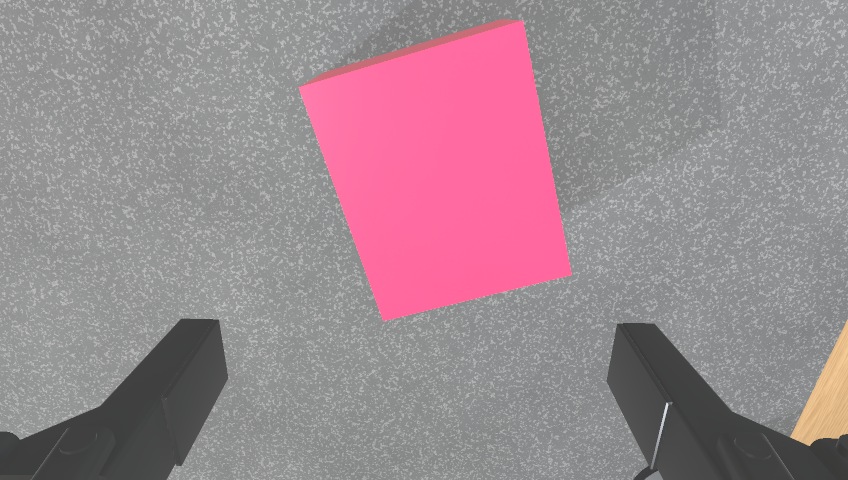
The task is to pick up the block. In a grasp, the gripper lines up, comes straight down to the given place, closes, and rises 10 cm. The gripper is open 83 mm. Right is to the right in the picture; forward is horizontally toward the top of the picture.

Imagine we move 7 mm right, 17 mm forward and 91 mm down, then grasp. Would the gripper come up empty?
No

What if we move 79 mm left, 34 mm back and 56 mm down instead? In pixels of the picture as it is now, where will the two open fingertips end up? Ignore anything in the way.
(61, 338) and (308, 340)

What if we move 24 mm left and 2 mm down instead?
(119, 343) and (500, 347)

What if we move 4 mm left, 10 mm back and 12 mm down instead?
(229, 355) and (571, 358)

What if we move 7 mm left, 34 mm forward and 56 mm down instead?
(250, 134) and (540, 137)
